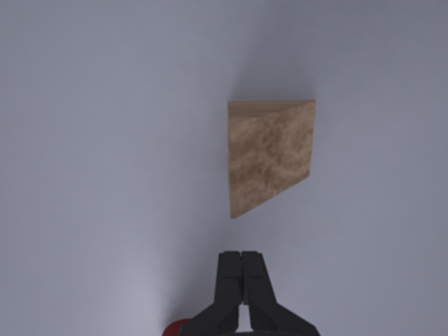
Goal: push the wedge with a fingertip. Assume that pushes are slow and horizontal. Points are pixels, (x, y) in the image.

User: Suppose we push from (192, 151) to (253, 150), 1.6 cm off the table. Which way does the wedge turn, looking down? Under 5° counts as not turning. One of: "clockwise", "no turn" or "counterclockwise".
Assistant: no turn
